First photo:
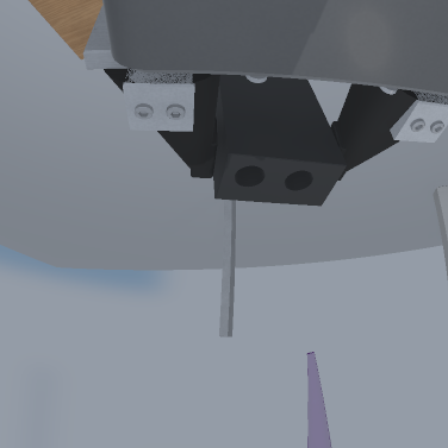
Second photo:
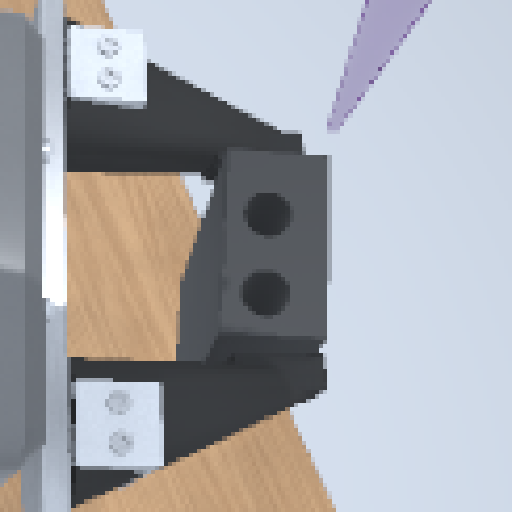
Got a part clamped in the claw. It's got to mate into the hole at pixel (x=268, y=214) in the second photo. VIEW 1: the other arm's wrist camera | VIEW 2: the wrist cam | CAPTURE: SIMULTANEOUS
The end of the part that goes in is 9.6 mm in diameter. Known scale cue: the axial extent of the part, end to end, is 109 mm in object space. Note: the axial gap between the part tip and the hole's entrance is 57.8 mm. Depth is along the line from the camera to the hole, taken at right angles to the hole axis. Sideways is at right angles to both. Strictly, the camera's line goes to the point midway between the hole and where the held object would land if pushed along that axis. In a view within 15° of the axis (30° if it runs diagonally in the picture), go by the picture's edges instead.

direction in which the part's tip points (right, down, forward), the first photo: [0.03, -0.71, 0.70]
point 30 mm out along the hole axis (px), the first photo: [318, 257]
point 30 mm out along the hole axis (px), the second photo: [294, 157]
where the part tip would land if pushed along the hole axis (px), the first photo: [279, 181]
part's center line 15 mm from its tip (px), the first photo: [316, 409]
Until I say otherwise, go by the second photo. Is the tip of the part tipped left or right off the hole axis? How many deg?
0.3 degrees left
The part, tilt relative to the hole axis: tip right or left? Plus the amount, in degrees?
0.3 degrees left
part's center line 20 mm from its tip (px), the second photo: [359, 74]
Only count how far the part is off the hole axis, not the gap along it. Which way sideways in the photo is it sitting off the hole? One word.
right
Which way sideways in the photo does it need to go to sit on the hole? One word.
left
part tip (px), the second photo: [332, 128]
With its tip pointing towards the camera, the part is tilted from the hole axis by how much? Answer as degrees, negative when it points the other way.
-0.3
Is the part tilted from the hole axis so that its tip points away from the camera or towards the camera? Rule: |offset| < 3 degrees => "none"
none
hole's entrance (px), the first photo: [298, 180]
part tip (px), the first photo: [310, 352]
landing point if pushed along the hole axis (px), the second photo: [273, 243]
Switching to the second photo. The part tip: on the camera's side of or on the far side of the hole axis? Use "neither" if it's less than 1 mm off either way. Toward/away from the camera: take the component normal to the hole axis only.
camera's side
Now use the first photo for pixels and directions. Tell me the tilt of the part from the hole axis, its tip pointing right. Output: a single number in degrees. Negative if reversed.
0.4
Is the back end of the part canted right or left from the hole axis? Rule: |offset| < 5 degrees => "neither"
neither
